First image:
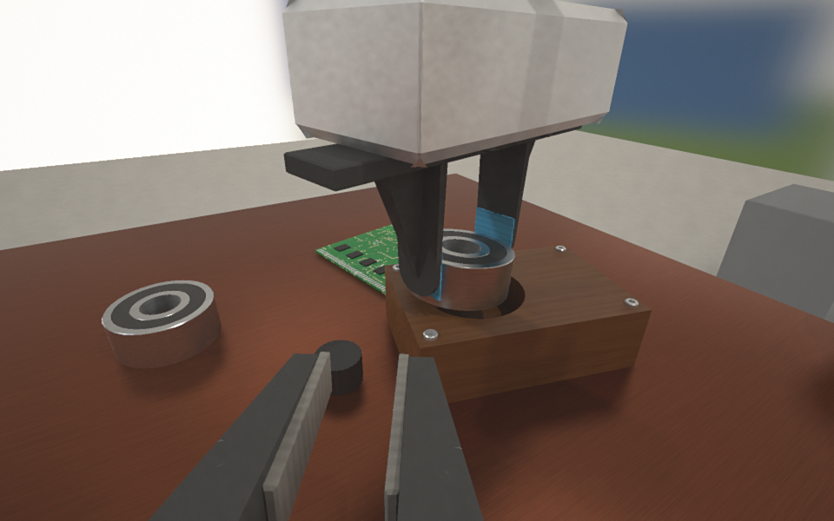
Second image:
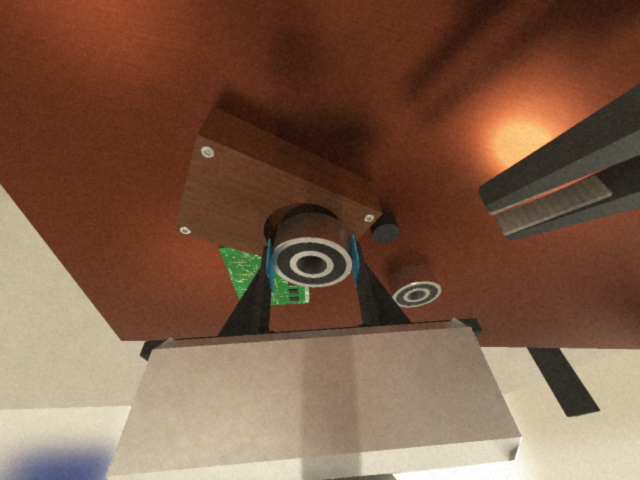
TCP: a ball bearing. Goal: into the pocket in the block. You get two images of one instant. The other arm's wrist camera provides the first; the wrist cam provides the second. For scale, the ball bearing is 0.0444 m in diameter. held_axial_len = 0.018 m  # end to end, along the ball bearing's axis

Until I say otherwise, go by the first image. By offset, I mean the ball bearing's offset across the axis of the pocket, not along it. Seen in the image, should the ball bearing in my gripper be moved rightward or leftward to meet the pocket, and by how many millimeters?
Rightward, 7.2 mm

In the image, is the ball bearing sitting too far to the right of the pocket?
No

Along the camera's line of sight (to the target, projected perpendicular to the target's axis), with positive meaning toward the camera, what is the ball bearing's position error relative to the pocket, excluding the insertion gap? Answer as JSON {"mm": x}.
{"mm": 2.1}

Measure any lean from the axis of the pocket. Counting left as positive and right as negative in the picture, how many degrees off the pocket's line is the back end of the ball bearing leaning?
-4°

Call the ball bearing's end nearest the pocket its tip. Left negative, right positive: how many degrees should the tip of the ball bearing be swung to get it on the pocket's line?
4°

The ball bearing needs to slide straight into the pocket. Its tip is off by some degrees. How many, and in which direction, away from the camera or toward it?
5 degrees, toward the camera.

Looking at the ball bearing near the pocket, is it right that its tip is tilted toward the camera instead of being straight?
Yes

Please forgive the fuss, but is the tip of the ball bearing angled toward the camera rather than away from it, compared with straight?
Yes
